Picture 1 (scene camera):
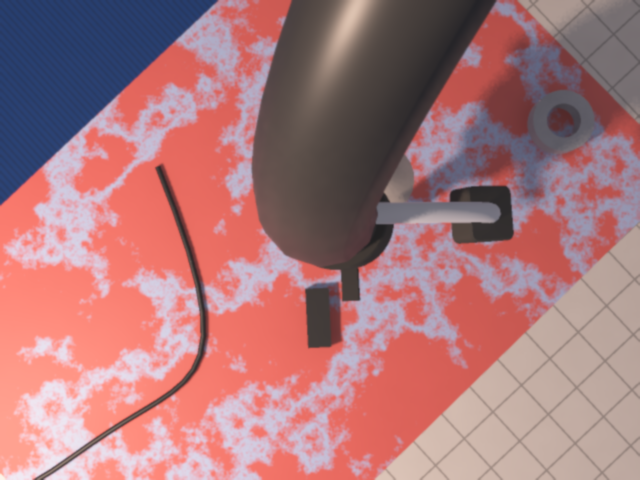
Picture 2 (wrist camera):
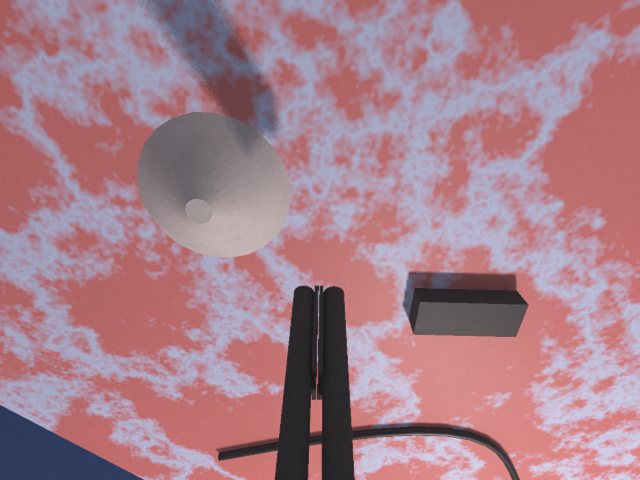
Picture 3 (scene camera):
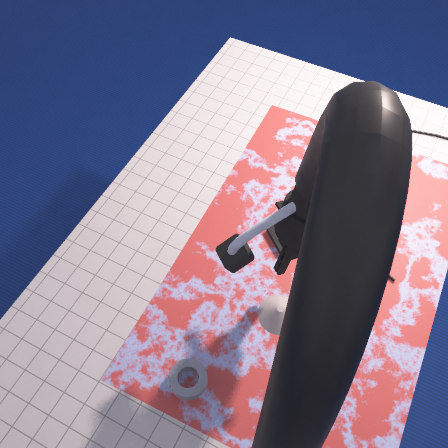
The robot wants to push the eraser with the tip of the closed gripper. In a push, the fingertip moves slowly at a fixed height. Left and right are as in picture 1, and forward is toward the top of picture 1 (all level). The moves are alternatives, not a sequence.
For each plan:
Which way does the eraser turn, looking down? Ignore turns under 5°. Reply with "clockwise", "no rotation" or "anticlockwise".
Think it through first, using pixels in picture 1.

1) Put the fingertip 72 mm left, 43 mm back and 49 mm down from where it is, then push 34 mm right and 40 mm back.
Center of mass: (318, 317)
Path: (284, 277) to (320, 319)
The line of the push goes through the center of mass.
The fingertip meets that side 52° from head-on, so it slides along it, and the force ends up left of the center of mass.
That turns it clockwise.
Answer: clockwise

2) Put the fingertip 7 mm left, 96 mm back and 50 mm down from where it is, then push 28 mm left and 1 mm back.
Center of mass: (318, 317)
Path: (352, 332) to (323, 334)
Looking along the push, its line passes 16 mm left of the center of mass.
Pushing on the left turns it clockwise.
Answer: clockwise

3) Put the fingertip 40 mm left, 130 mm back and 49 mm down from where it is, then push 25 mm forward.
Center of mass: (318, 317)
Path: (317, 369) to (318, 343)
The line of the push goes through the center of mass.
That leaves almost no lever to turn it.
Answer: no rotation

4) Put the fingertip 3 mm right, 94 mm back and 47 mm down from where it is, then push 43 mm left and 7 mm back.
Center of mass: (318, 317)
Path: (364, 331) to (318, 339)
Looking along the push, its line passes 20 mm left of the center of mass.
Pushing on the left turns it clockwise.
Answer: clockwise

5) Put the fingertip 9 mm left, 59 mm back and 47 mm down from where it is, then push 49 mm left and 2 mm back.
Center of mass: (318, 317)
Path: (351, 293) to (299, 296)
Looking along the push, its line passes 21 mm right of the center of mass.
Pushing on the right turns it counterclockwise.
Answer: anticlockwise
